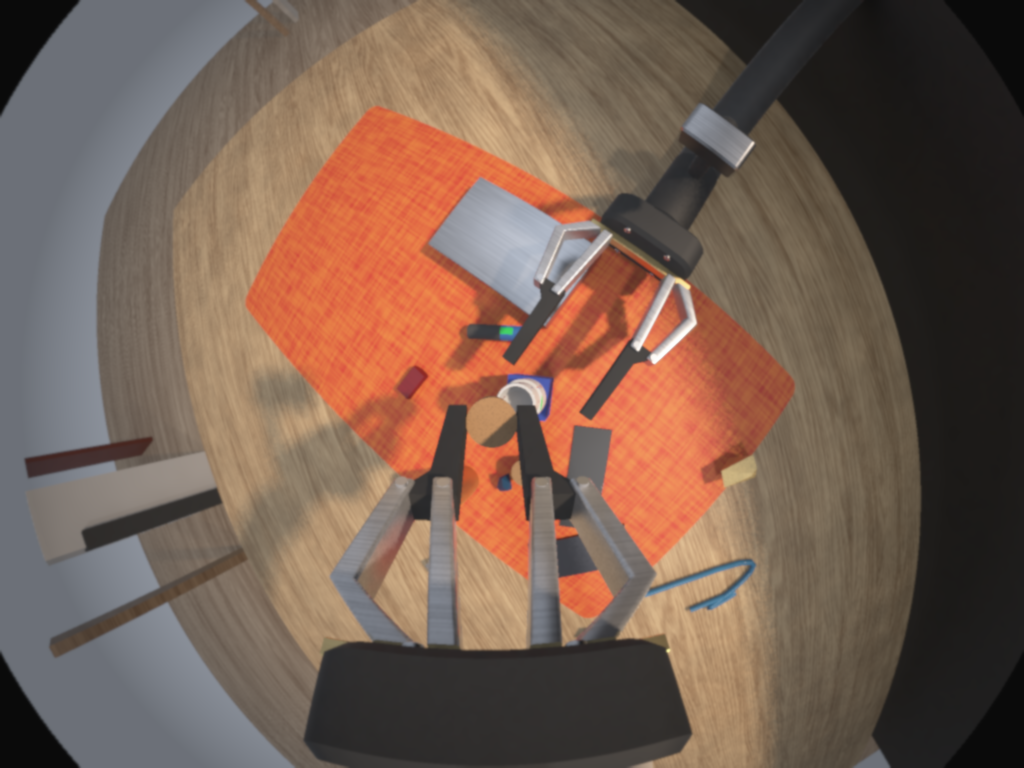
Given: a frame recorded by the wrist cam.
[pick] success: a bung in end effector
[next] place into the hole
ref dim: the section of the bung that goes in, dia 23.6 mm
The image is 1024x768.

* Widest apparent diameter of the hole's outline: 35 px
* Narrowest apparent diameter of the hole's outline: 34 px
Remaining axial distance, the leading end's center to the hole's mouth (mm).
Hard to tell from nearly end-on: about 29 to 54 mm. A look from the side would settle it.
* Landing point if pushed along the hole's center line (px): (509, 406)
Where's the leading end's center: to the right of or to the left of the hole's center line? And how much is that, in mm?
4 mm left
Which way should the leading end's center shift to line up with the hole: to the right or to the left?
Right
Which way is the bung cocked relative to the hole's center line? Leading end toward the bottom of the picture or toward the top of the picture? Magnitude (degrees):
1.7° up
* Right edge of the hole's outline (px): (532, 404)
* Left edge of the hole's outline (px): (498, 403)
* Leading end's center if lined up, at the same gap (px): (499, 412)
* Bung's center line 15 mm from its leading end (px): (491, 420)
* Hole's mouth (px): (515, 403)
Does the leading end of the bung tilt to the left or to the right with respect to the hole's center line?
Left
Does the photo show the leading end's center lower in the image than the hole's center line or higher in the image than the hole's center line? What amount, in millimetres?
2 mm lower
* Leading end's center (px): (491, 415)
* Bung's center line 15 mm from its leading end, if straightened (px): (484, 419)
